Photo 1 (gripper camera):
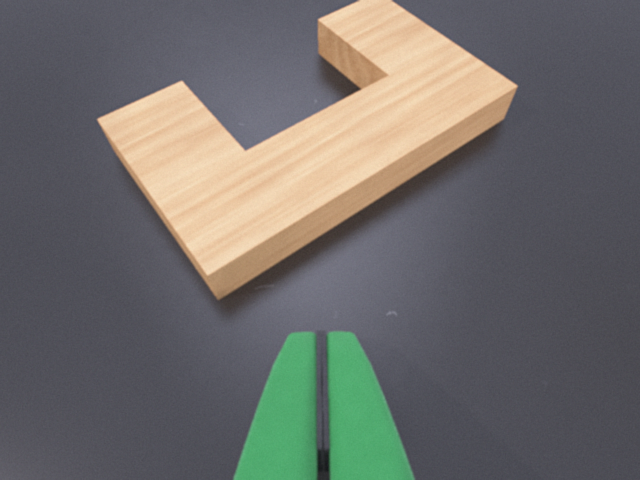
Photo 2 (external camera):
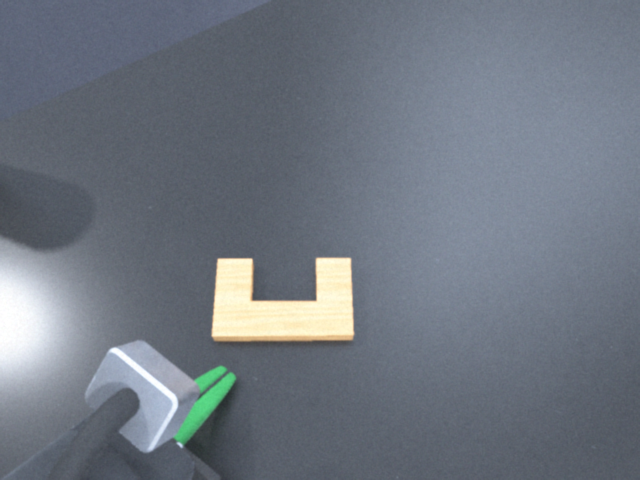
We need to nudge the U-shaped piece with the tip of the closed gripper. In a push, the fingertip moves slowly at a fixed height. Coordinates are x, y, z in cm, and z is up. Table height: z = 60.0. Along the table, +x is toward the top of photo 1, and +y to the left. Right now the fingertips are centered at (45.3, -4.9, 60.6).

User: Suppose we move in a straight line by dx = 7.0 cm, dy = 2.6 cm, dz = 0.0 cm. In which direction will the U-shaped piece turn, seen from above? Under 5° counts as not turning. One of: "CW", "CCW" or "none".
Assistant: CW

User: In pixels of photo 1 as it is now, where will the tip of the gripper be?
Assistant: (230, 106)

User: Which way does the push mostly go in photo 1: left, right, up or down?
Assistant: up

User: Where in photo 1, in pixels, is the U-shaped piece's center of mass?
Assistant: (323, 128)

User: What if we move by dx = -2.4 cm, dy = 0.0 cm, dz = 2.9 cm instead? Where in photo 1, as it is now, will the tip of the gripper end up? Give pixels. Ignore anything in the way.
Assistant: (320, 441)

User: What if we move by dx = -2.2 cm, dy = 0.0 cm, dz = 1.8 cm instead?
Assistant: (321, 440)

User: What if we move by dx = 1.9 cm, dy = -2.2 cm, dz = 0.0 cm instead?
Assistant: (417, 260)
